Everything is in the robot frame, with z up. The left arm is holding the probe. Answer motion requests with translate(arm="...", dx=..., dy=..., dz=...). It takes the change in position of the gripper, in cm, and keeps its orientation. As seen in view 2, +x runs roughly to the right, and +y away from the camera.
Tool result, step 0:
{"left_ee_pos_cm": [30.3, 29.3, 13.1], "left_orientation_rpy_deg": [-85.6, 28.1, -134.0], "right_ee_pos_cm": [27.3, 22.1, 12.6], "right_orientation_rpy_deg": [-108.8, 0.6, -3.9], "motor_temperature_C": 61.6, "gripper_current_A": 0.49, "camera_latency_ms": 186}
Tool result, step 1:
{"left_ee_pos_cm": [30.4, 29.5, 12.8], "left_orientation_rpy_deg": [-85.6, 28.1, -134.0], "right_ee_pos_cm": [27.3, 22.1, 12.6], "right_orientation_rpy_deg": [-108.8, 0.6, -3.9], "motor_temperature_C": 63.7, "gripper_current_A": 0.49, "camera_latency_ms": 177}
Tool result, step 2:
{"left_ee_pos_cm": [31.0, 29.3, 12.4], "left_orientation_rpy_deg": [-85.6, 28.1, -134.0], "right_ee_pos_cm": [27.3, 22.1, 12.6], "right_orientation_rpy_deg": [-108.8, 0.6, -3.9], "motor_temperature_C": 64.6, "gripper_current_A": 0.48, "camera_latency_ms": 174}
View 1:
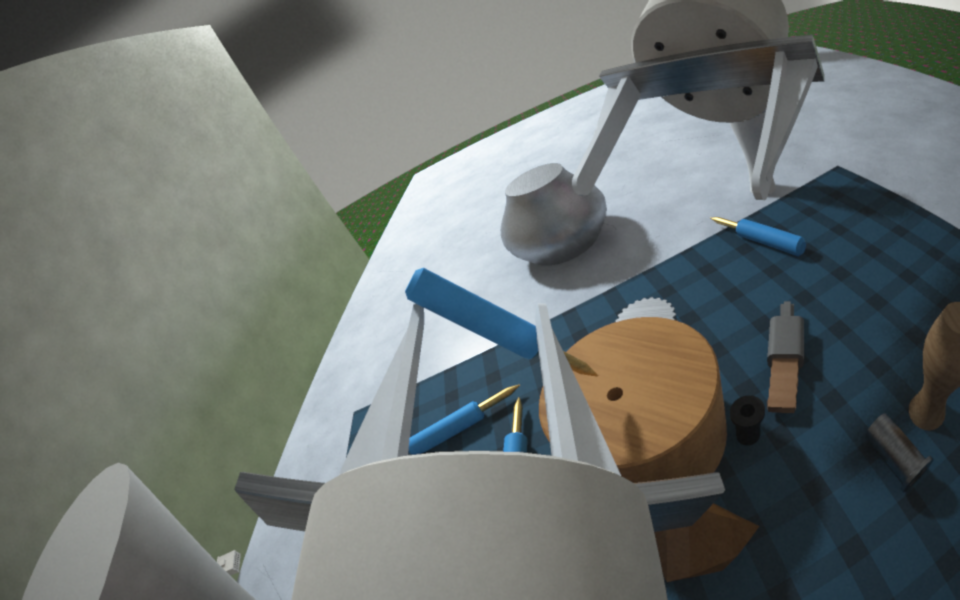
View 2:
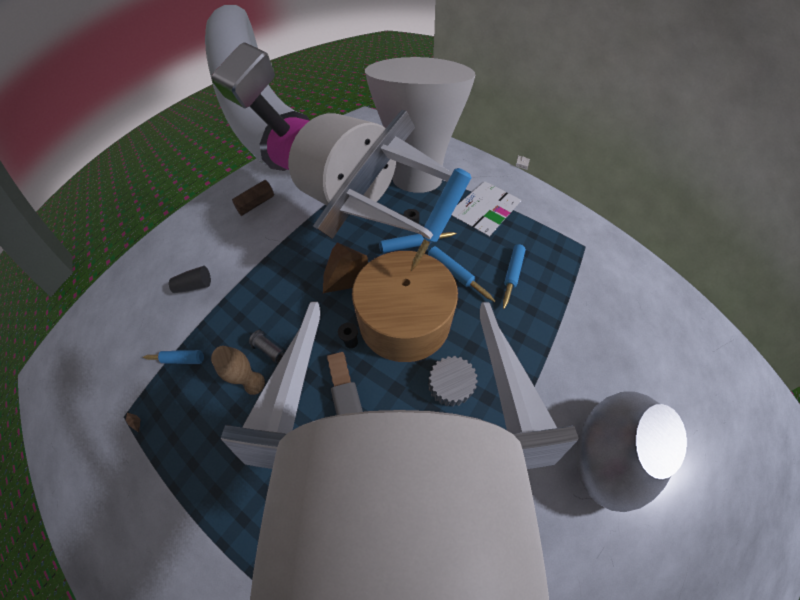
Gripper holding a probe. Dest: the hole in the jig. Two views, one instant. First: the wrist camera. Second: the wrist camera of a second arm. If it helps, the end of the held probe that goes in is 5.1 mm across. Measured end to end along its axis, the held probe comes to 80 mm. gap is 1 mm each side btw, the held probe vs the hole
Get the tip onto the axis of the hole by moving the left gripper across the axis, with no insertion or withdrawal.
translate(arm="left", dx=-0.4, dy=-0.1, dz=0.0)
